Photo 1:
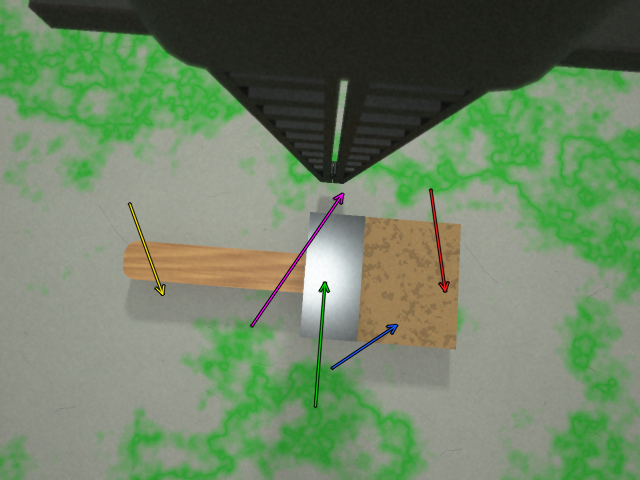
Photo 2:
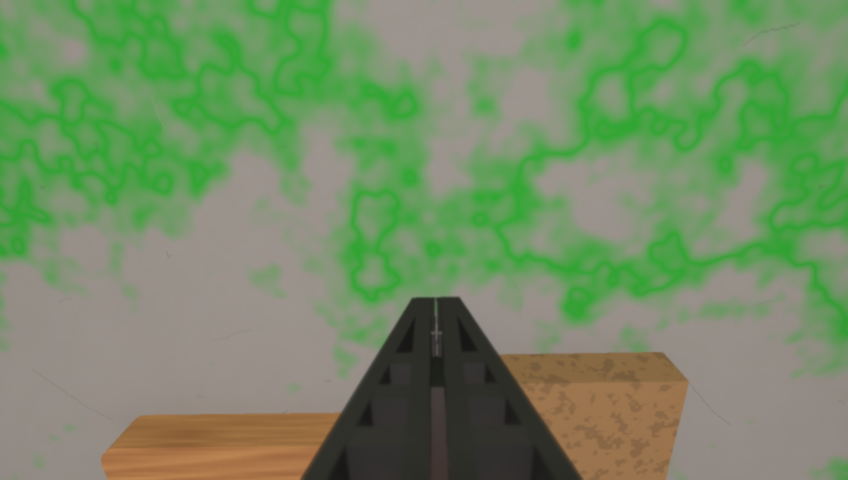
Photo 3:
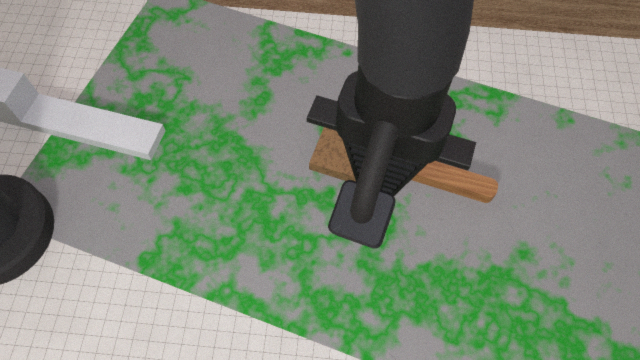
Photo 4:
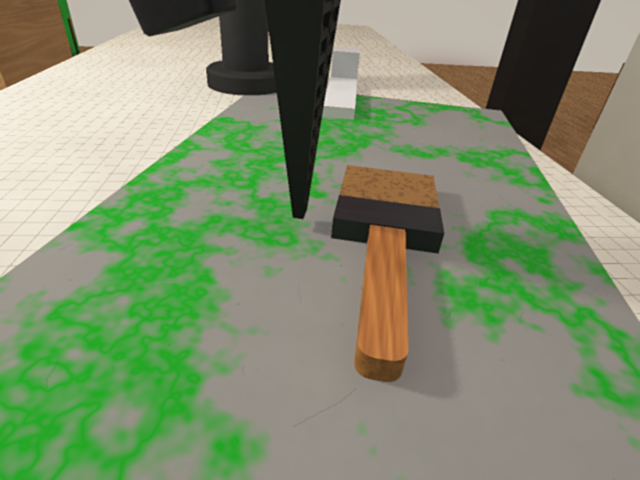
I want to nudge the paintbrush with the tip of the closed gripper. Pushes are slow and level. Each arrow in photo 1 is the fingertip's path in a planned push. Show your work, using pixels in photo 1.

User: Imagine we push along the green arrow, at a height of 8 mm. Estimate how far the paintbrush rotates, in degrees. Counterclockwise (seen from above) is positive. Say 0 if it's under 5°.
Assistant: Center of mass: [325, 275]
Path: [315, 406] to [324, 283]
The line of the push goes through the center of mass.
That leaves almost no lever to turn it.
Answer: 0
